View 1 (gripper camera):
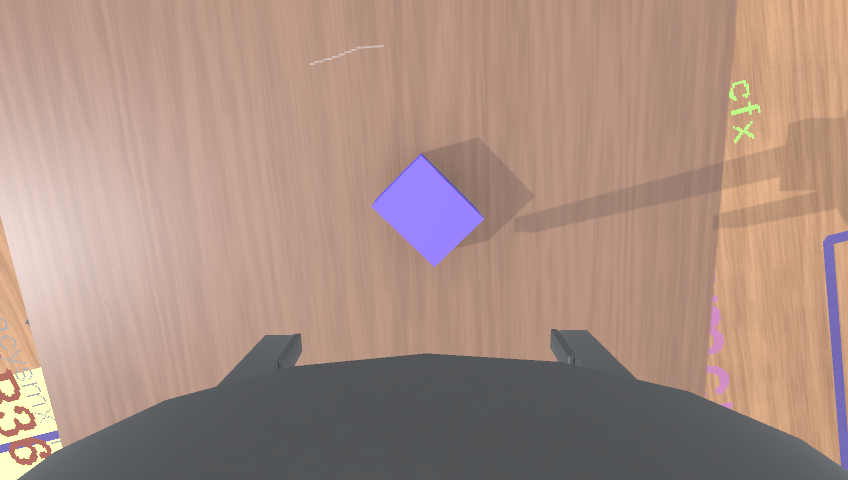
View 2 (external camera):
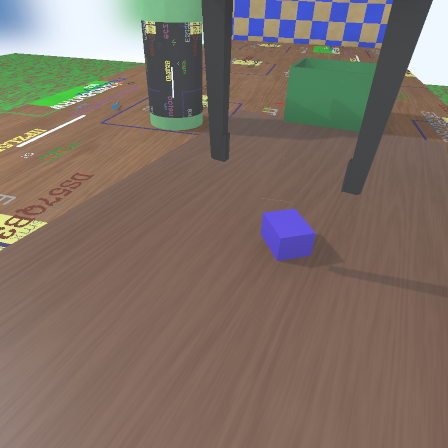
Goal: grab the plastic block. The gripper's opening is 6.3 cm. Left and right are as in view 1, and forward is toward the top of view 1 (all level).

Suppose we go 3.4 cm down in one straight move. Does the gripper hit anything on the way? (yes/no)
no
